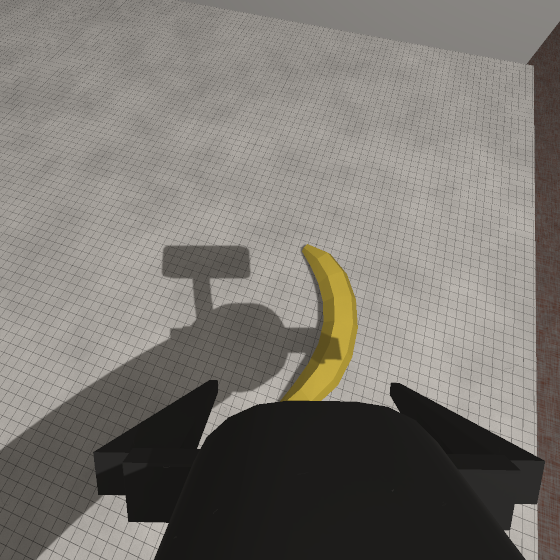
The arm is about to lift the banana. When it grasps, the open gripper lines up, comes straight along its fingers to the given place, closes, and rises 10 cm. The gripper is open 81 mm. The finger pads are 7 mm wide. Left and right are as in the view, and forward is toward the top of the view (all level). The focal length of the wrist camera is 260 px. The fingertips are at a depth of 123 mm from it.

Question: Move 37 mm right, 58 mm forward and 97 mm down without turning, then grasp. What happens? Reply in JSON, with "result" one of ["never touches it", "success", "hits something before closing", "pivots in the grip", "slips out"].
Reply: {"result": "success"}

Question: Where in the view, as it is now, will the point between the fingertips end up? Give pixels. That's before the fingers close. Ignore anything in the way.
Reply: (334, 314)

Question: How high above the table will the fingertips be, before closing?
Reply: 11 mm
